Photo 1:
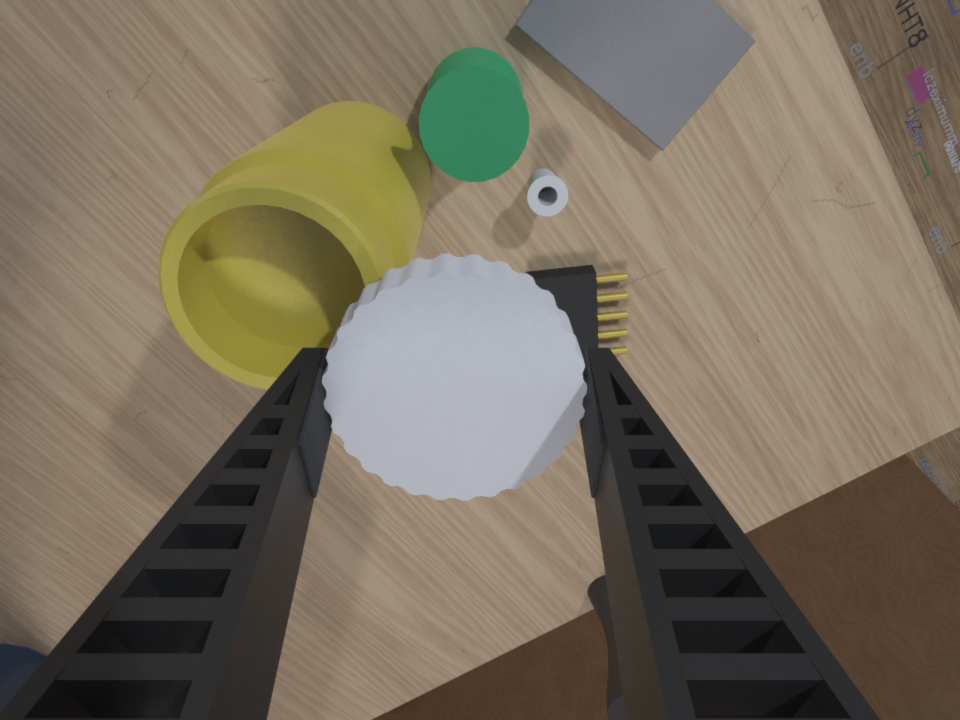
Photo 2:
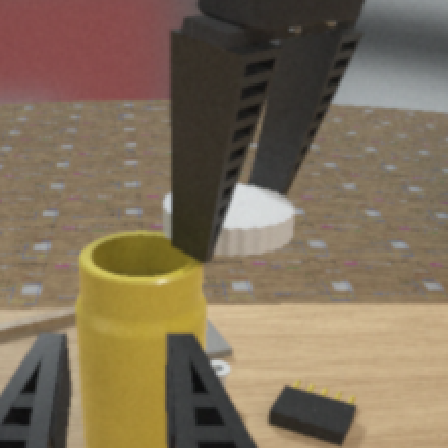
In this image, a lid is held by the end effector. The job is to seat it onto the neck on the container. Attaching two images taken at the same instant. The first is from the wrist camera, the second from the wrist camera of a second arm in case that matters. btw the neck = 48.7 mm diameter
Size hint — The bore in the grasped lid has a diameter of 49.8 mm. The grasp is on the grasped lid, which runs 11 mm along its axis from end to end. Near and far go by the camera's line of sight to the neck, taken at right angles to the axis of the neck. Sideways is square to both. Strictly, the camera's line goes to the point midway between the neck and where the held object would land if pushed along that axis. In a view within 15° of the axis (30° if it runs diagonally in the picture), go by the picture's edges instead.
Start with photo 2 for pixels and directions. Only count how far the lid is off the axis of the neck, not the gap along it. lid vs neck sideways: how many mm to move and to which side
35 mm, left
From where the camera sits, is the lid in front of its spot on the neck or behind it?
behind
